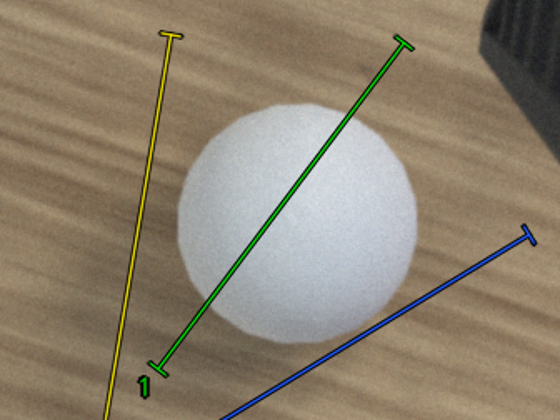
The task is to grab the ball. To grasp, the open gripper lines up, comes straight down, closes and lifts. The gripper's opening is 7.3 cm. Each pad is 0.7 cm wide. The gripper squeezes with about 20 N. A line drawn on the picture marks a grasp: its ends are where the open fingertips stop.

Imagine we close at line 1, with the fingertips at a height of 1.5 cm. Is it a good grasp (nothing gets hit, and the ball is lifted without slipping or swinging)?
Yes
